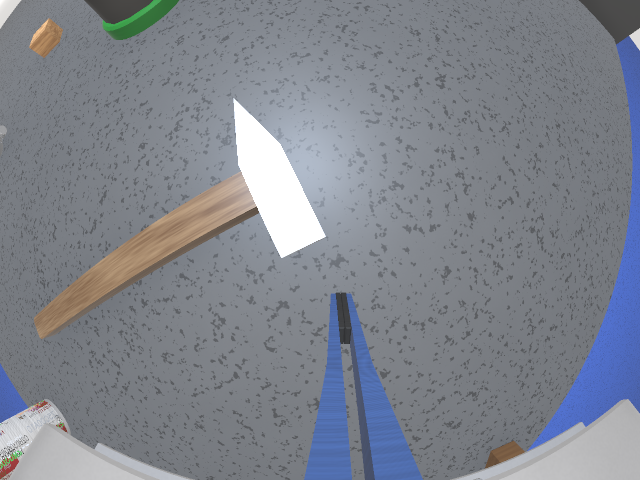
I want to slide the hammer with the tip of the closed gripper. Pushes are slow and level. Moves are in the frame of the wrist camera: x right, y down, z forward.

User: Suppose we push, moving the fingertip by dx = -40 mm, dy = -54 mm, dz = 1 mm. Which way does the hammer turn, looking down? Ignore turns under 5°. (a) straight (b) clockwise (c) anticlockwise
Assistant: c
